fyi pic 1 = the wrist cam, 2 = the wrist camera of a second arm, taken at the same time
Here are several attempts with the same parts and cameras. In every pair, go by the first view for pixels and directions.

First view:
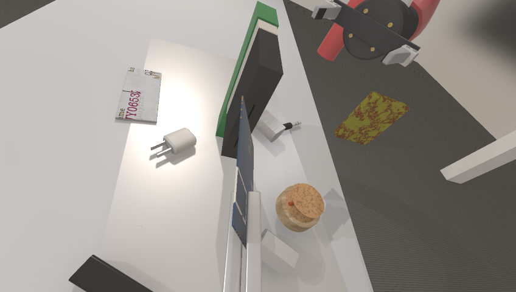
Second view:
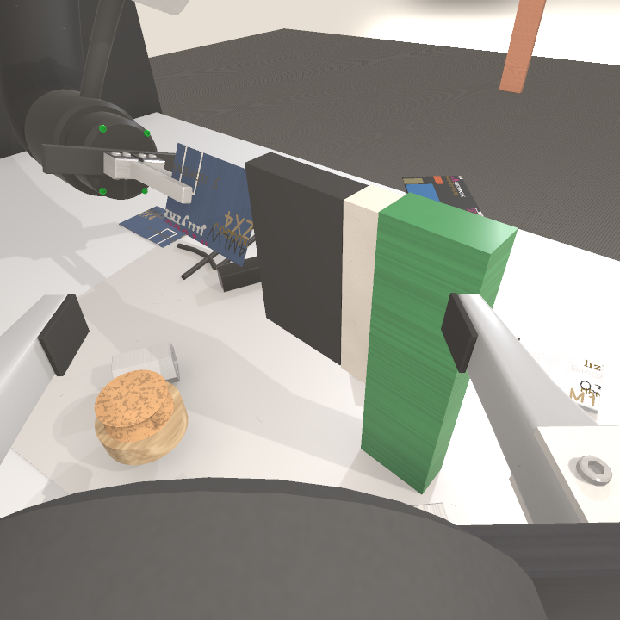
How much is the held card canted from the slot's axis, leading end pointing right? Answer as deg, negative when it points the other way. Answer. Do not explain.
0
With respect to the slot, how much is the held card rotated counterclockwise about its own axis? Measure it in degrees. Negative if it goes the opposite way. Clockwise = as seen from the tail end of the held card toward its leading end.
+28
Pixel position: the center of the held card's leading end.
(248,124)
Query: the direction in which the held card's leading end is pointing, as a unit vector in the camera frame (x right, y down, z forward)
[0.00, -0.76, 0.65]

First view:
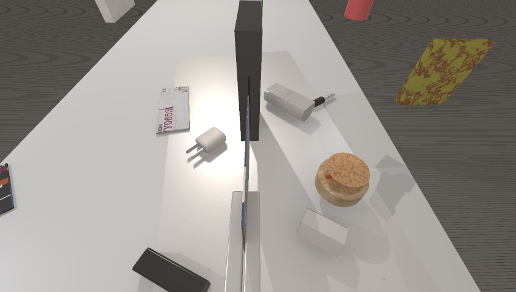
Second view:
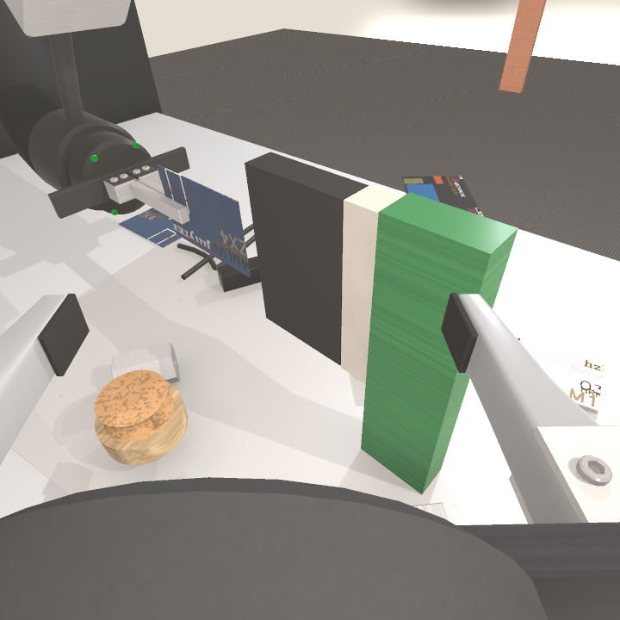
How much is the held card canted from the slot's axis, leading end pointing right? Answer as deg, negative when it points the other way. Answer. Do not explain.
0
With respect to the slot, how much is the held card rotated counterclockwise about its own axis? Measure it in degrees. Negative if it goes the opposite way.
0
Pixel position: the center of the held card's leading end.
(248,124)
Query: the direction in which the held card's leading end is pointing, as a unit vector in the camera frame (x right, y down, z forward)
[0.00, -0.76, 0.65]

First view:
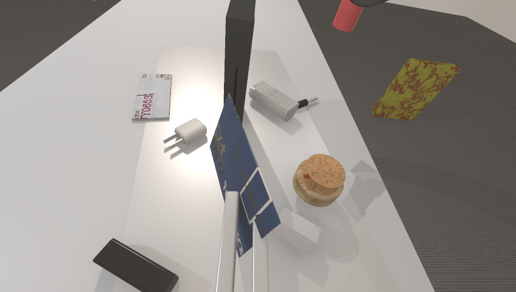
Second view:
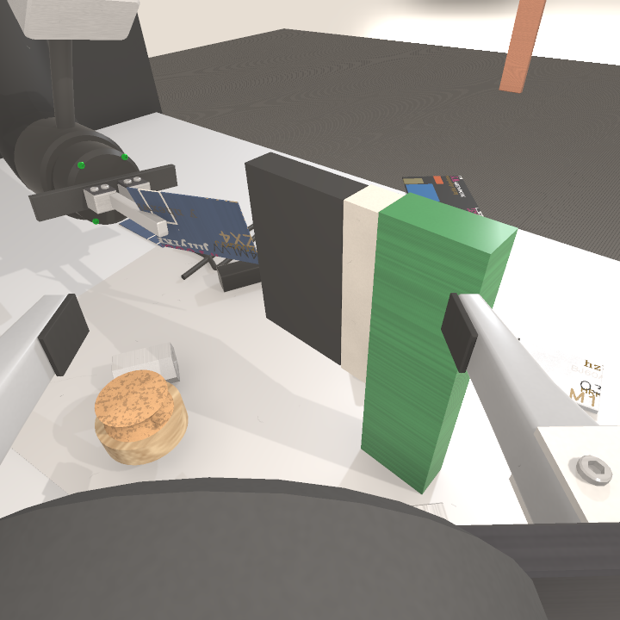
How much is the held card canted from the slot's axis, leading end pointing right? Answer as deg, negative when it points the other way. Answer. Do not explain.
-20
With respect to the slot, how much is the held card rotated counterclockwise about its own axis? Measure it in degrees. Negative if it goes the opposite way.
-14
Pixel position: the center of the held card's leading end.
(218,122)
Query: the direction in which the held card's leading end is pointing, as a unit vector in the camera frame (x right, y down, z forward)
[-0.33, -0.77, 0.54]

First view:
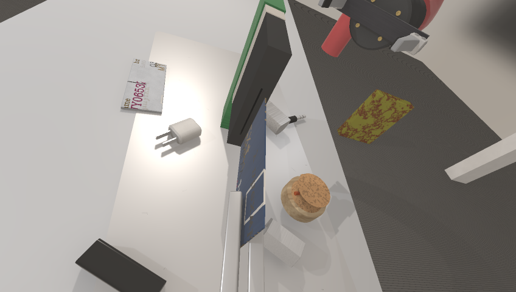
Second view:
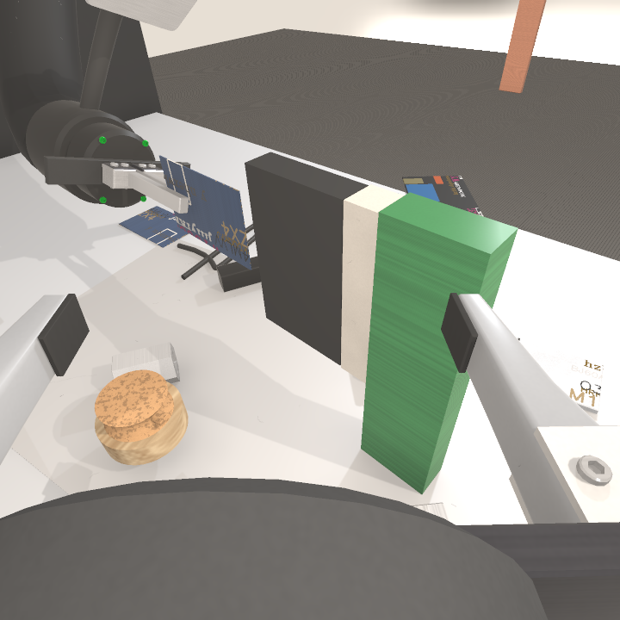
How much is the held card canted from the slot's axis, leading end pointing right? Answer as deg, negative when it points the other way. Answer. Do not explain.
+1
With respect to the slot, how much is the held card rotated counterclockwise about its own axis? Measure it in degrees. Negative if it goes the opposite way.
0
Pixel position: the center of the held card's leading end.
(252,124)
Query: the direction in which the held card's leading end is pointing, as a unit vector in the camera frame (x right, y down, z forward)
[0.03, -0.76, 0.65]

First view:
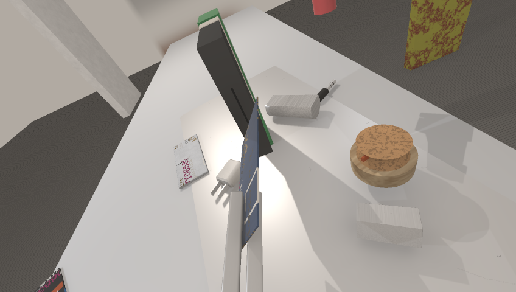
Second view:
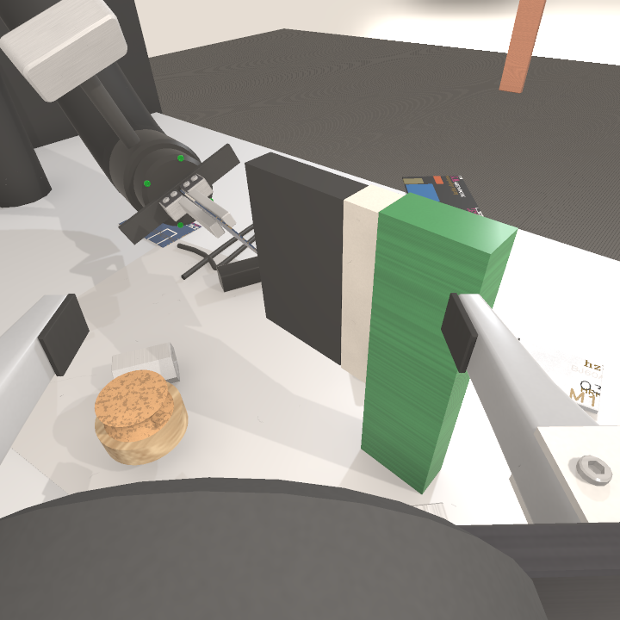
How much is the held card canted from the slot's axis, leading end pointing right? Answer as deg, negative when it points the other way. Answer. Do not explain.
+12
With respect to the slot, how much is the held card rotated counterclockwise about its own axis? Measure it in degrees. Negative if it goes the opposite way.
-33
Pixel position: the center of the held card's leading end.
(248,124)
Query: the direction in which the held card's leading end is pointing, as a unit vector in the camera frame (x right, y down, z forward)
[0.00, -0.76, 0.65]
